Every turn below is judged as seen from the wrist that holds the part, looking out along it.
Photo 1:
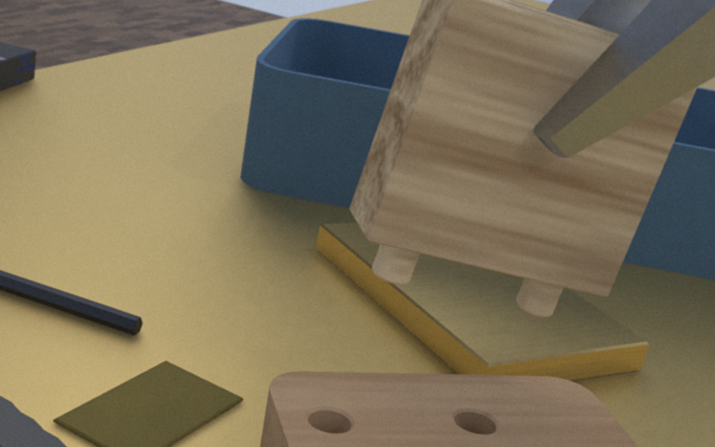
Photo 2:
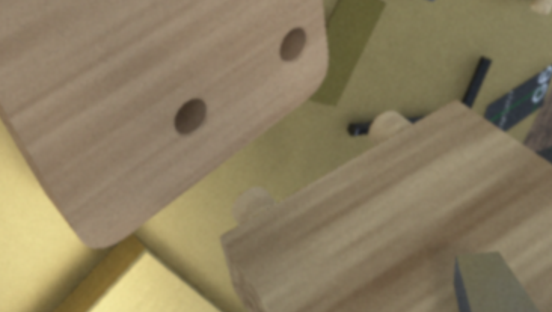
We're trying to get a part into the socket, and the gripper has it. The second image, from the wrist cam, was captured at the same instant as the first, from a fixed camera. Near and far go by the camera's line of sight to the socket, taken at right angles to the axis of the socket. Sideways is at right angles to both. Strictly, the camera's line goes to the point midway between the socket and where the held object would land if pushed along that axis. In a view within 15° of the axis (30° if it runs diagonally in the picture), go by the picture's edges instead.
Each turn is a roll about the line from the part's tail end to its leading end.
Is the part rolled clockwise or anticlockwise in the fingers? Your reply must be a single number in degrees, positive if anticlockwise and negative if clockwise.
-2

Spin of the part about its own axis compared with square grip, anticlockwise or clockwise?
Clockwise
